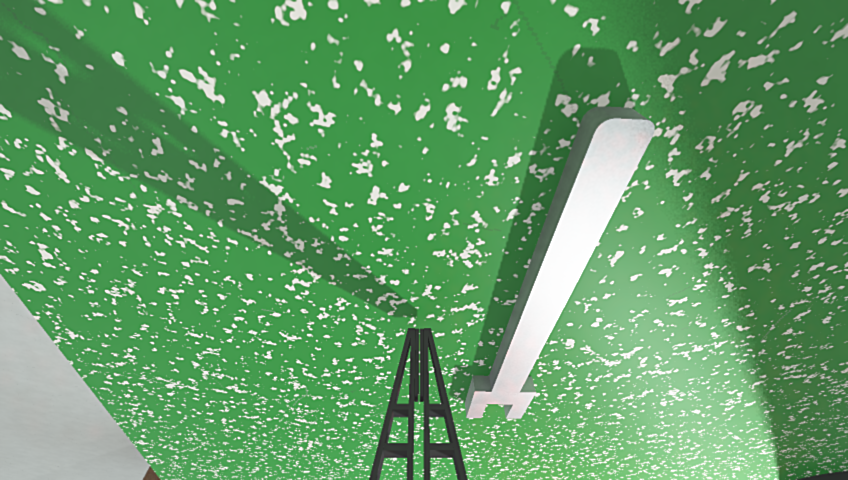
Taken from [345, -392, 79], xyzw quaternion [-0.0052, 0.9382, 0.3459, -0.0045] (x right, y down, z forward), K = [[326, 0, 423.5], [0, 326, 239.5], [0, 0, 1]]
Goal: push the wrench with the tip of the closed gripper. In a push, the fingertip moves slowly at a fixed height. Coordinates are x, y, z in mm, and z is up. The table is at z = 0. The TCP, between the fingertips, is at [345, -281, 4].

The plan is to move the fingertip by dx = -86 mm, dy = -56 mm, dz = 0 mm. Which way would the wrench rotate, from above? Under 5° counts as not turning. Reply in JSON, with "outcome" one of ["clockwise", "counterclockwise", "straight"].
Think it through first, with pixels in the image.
The push goes from [419, 331] to [719, 221].
In the image, it goes mostly right.
The center of mass is at [525, 334].
The push's line passes above the center of mass.
Pushing right, above the center of mass, turns it clockwise.
Answer: {"outcome": "clockwise"}
